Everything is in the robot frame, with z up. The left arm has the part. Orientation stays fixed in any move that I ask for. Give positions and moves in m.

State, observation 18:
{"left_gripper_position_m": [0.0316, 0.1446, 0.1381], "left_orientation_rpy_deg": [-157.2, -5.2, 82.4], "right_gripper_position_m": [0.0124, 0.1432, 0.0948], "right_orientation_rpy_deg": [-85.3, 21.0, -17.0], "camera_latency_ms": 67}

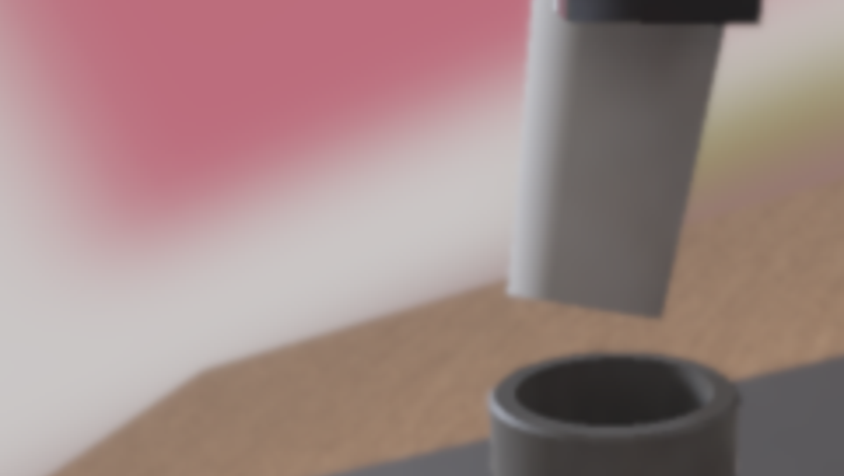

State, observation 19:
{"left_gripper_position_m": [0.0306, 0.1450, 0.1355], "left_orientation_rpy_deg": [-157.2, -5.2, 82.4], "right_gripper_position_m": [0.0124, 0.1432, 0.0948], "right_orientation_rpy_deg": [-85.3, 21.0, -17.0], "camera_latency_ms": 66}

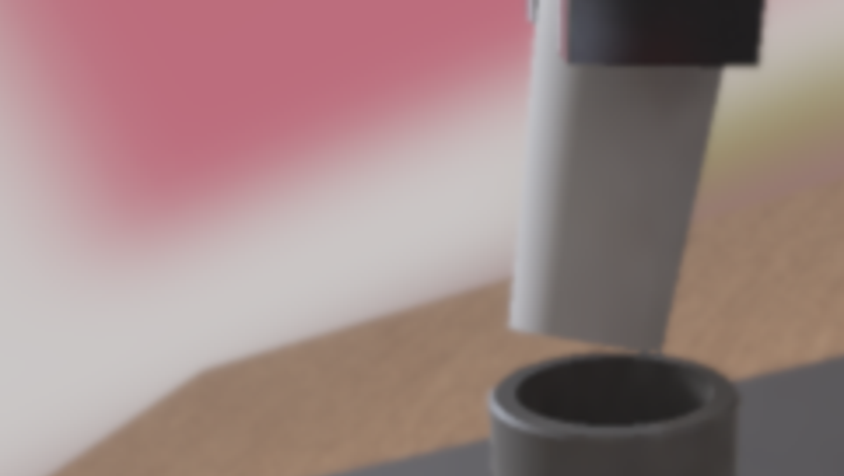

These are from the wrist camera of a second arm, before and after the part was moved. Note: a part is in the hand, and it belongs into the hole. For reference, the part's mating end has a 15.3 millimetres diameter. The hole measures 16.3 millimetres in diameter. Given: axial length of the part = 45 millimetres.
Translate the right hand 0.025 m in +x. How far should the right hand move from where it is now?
[0.0250, 0.0000, 0.0000]

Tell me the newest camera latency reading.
66 ms
